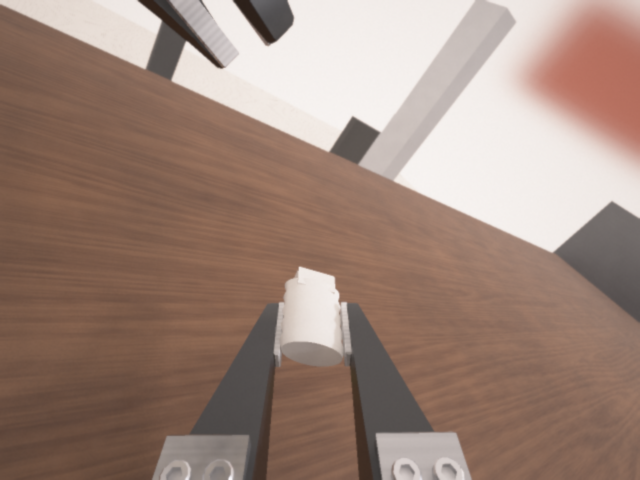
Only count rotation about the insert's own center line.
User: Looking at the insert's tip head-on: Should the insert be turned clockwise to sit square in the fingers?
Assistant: yes

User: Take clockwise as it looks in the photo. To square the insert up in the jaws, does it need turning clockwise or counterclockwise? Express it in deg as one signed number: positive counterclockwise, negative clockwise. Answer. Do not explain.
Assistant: 20

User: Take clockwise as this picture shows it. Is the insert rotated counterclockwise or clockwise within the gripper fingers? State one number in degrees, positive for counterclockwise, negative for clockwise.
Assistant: -20
